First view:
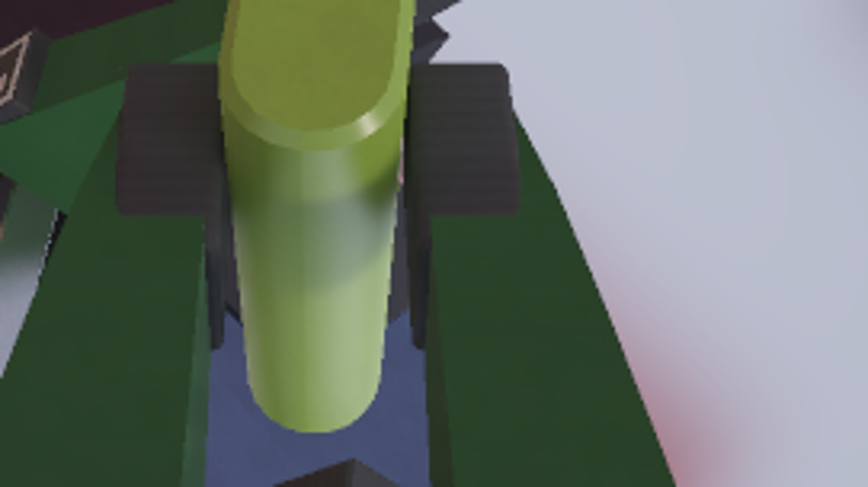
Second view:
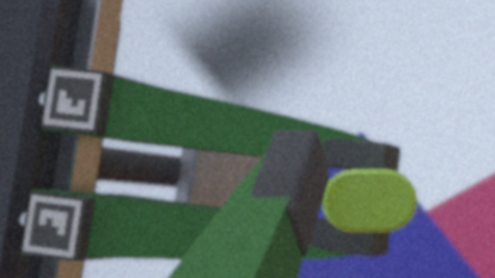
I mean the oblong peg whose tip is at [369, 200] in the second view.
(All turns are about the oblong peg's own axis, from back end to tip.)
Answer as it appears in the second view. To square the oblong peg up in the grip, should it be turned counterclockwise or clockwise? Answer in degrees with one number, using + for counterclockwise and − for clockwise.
-7
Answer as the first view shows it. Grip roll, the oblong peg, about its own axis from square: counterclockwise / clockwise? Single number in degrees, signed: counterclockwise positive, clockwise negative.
-7
